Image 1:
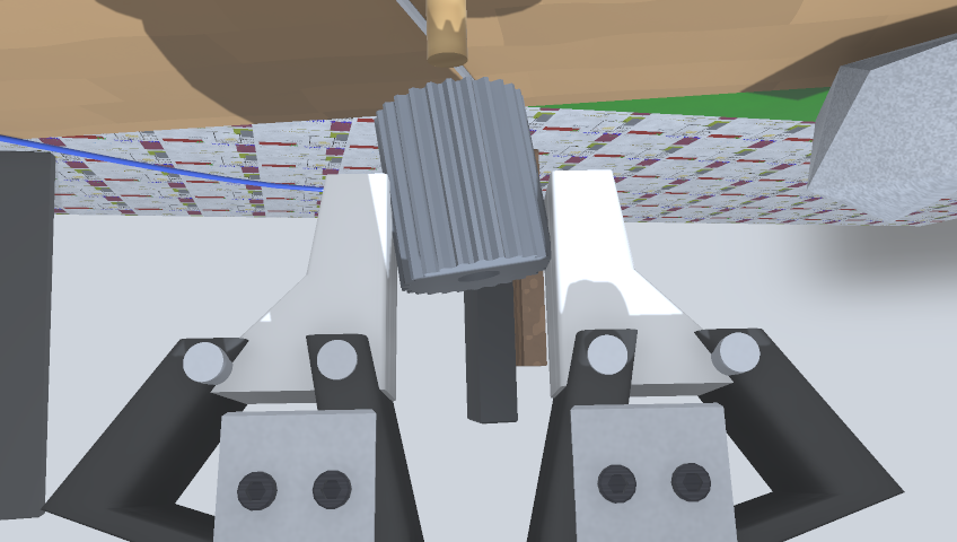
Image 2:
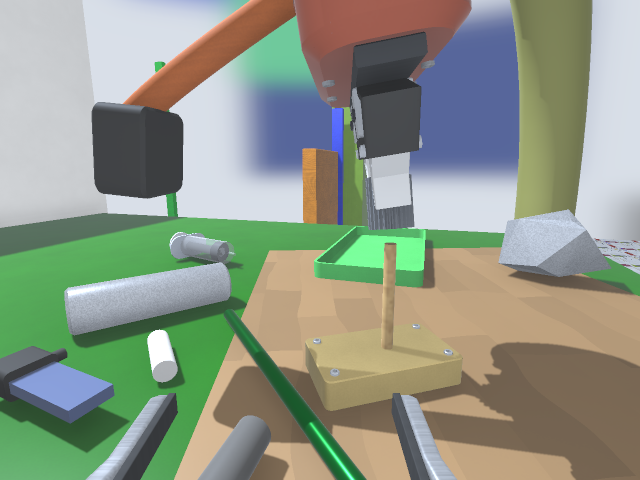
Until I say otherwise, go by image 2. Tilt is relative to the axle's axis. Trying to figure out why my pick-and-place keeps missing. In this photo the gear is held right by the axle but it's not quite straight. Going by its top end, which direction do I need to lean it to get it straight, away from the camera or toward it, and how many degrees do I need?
Toward the camera, 7.7°
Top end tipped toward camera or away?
away
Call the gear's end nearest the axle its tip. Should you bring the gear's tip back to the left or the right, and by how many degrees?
The left, 5.6°
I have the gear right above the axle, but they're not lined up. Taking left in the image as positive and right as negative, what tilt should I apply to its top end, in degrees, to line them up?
-5.6°
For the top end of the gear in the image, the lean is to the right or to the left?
left
